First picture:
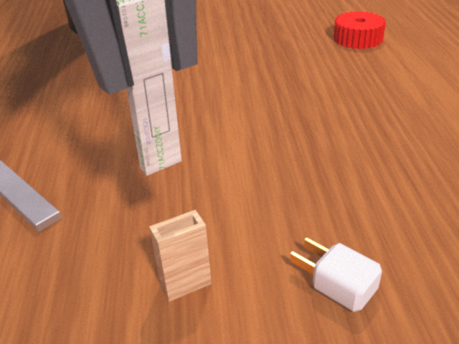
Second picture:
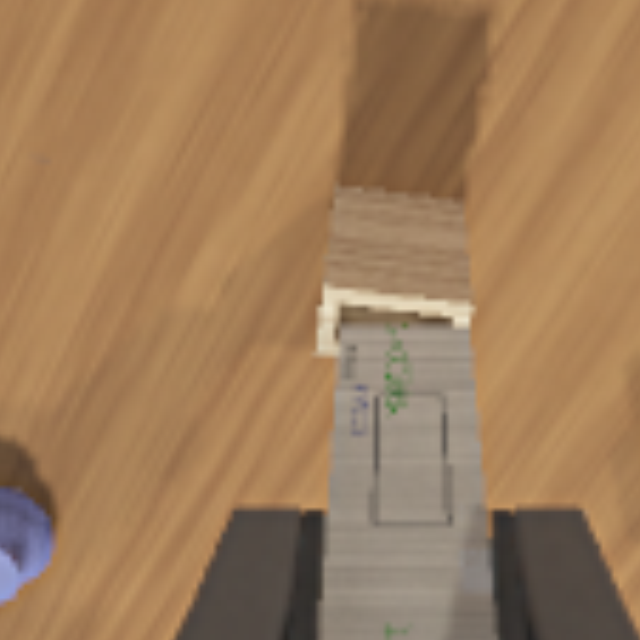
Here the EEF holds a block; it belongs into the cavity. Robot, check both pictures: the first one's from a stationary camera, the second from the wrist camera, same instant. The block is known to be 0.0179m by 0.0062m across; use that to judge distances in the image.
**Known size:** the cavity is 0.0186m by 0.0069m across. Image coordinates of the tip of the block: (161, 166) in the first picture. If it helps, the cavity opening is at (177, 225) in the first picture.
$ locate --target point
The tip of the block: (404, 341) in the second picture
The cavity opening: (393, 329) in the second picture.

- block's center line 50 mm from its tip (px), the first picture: (147, 67)
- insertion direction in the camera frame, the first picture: [0.04, 0.78, 0.62]
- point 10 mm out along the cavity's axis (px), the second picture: (393, 359)
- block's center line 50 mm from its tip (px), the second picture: (407, 561)
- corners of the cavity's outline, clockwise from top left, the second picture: (338, 303), (454, 317), (448, 354), (333, 341)
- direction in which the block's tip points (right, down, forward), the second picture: [-0.01, -0.47, 0.88]
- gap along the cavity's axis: 27.0 mm
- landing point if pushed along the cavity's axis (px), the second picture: (404, 260)
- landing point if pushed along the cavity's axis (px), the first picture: (168, 210)
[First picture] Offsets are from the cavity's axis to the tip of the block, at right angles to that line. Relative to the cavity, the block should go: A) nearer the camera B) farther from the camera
A
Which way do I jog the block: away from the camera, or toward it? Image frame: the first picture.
toward
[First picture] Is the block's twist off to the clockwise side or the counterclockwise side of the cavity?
counterclockwise
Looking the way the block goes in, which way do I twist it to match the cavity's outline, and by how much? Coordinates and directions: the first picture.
Clockwise, 8°
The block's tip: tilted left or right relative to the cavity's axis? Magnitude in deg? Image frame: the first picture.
left, 1°
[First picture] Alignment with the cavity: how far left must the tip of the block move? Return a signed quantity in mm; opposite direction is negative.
-3.2
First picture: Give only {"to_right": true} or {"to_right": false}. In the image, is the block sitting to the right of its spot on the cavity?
{"to_right": false}
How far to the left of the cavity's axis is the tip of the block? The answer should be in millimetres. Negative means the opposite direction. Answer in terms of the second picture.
-1.7
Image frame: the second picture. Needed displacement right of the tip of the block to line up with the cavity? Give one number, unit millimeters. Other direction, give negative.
-1.7
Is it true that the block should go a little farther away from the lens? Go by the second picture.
Yes
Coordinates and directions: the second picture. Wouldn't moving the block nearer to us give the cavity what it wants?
No
